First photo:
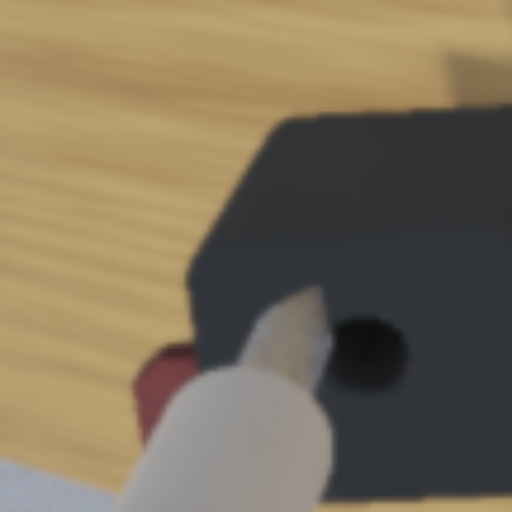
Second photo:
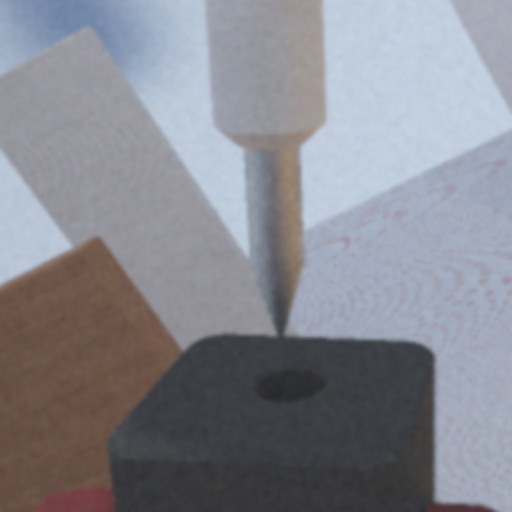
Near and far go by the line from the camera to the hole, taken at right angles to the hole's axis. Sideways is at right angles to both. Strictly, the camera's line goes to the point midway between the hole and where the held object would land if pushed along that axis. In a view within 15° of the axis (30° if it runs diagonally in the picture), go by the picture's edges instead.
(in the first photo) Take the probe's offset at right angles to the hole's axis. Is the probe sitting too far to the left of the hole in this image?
Yes

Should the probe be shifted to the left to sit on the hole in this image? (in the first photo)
No

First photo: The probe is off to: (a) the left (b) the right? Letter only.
a

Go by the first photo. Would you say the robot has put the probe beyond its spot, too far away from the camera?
No

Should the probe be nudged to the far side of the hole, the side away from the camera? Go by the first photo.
Yes
